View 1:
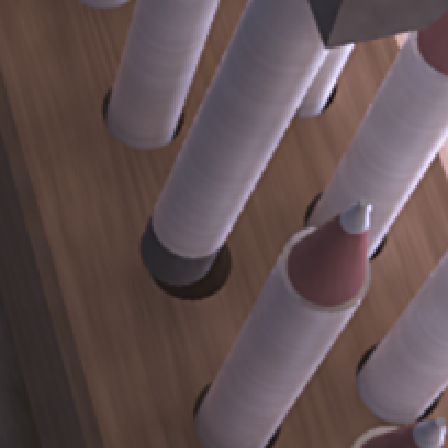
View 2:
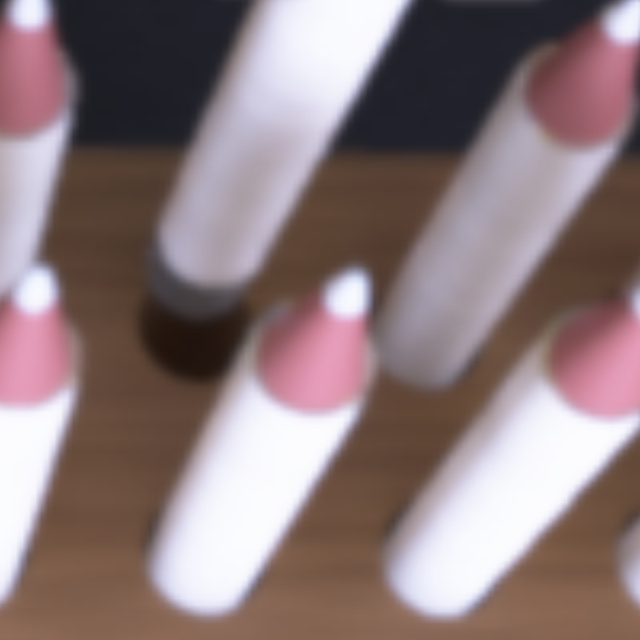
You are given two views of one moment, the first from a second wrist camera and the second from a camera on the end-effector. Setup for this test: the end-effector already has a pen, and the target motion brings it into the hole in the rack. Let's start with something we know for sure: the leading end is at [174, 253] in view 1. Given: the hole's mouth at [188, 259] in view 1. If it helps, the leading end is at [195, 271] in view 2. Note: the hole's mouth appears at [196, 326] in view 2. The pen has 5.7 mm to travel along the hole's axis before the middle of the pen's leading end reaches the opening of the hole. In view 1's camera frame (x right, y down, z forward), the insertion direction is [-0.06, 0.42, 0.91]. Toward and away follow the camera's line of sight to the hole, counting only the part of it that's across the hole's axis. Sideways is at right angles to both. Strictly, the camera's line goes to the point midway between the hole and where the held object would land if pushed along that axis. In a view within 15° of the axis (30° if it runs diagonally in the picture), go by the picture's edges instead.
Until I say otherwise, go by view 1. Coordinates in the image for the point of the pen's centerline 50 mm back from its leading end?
[273, 55]

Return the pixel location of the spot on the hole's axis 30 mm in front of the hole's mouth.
[230, 159]

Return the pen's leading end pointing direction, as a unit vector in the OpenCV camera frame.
[-0.11, 0.44, 0.89]

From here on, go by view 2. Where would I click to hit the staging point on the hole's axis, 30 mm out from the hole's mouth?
[251, 194]

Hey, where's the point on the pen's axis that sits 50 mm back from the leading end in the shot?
[305, 47]

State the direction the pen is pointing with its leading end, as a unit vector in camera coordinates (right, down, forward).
[-0.05, 0.34, 0.94]

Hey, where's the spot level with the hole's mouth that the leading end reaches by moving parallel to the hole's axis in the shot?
[185, 295]

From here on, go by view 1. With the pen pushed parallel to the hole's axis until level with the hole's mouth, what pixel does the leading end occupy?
[167, 270]

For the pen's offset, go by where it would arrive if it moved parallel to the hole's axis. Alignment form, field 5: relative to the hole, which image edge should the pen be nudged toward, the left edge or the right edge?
Right edge

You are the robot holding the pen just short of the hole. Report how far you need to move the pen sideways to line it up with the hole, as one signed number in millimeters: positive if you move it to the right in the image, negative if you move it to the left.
+1.9 mm

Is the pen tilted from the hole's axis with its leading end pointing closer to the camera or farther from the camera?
closer

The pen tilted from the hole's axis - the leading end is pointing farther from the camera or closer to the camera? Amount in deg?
closer, 2°

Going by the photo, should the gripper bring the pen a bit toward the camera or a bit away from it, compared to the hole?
A bit away from the camera, 2.4 mm.

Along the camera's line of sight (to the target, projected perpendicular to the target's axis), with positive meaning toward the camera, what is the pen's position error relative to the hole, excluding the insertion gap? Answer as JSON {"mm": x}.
{"mm": 2.4}

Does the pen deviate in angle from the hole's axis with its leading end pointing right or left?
left

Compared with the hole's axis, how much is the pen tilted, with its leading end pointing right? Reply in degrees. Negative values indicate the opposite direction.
-2
